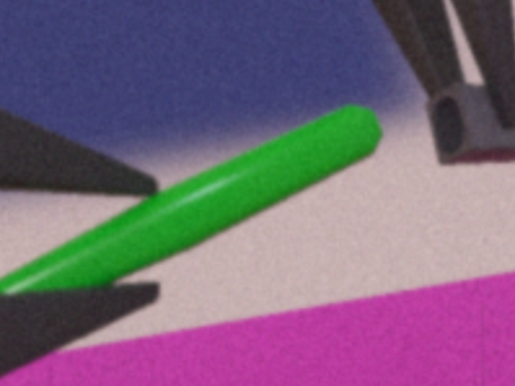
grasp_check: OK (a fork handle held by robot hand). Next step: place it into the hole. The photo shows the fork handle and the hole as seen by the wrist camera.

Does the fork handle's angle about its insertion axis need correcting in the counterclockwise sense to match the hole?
Yes.

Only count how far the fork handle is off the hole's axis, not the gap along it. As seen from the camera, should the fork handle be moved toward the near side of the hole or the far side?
far

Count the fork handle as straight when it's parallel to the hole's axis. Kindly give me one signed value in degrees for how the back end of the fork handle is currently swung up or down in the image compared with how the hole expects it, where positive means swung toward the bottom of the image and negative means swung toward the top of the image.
+22°
